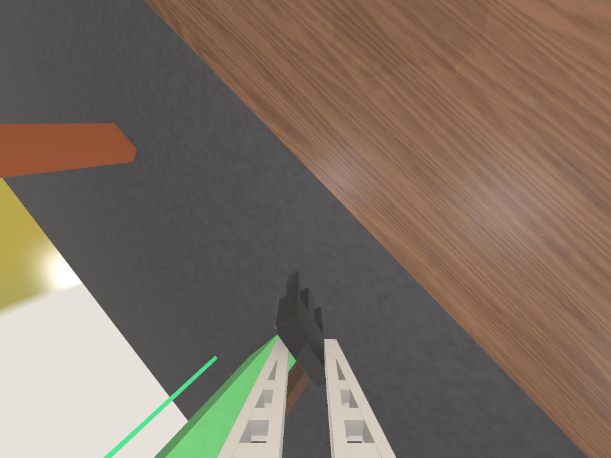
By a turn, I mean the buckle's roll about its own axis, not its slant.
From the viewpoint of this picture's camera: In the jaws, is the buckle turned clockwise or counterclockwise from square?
Counterclockwise
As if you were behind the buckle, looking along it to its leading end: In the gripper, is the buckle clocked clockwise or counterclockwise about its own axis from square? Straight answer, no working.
Counterclockwise
